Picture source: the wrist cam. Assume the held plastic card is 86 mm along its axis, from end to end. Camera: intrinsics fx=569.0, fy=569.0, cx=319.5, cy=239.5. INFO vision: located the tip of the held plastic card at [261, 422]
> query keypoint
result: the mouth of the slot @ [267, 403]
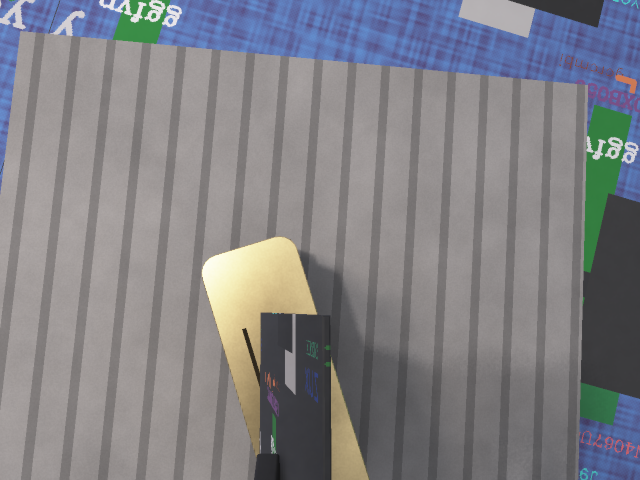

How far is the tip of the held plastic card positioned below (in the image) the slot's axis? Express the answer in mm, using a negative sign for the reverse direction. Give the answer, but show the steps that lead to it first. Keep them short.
Tip at [261, 422], slot at [267, 403]
Gap along the axis ≈ 58.4 mm
Pushed straight in, it lands at [267, 384]
Its miss has a component of 19.8 px up in the image
Scale that way ≈ 2.93 px/mm
Offset = 19.8 / 2.93 = 6.8 mm
Answer: -6.8
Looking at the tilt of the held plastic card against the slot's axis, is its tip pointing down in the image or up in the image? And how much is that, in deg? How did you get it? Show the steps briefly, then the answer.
Tip at [261, 422]
30 mm back along its center line: [273, 452]
If it were straight, that would be at [256, 458]
The difference has a component of 5.2 px up in the image
At about 5.28 px/mm, that's 5.2 / 5.28 = 1.0 mm
Its tail end leans asin(1.0 / 30) = 2° that way, so its tip points down in the image
Answer: 2° down
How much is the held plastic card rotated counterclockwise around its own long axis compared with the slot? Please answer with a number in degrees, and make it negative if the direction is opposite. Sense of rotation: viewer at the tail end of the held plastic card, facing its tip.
-18
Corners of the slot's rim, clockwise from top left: [242, 331], [246, 330], [291, 477], [287, 479]
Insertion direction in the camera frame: [-0.07, 0.09, 0.99]
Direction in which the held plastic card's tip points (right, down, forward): [-0.18, 0.12, 0.98]
